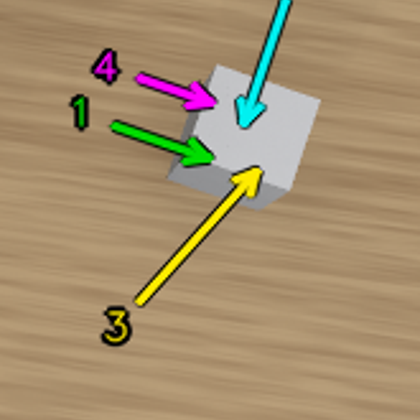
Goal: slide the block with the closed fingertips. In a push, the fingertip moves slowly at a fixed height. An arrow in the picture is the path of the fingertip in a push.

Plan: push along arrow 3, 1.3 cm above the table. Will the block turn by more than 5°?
Yes.
